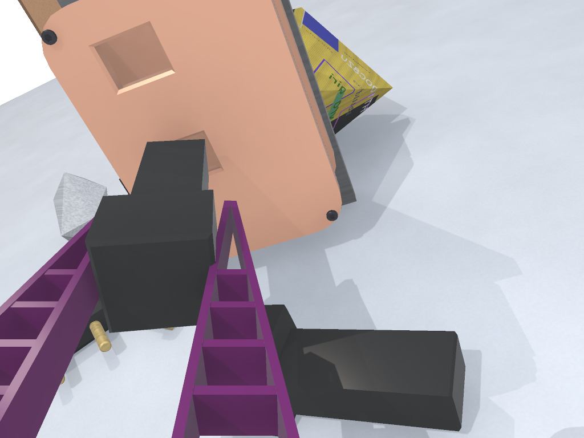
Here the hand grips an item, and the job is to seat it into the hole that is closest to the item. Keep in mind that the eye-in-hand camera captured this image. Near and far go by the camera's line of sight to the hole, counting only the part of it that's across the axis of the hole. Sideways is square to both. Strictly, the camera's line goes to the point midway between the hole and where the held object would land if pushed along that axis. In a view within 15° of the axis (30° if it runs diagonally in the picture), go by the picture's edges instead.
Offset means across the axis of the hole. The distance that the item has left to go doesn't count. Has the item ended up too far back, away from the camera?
No
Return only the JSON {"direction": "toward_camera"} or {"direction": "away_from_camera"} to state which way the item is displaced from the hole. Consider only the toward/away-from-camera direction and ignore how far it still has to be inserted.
{"direction": "toward_camera"}
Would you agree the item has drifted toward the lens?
Yes
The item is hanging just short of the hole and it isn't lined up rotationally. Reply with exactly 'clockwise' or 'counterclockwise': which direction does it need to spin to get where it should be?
counterclockwise
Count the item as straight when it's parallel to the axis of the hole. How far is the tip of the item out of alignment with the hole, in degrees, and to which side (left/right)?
5 degrees, left
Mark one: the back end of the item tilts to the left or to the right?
right
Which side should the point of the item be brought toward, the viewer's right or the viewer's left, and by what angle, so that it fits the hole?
The viewer's right, 5°
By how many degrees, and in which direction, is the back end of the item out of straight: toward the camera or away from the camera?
5°, toward the camera
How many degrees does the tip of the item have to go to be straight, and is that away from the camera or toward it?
5°, toward the camera
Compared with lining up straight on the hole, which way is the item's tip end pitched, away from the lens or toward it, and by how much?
Away from the lens, 5°
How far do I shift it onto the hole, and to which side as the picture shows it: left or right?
2.5 mm to the right
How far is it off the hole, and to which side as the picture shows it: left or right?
2.5 mm to the left
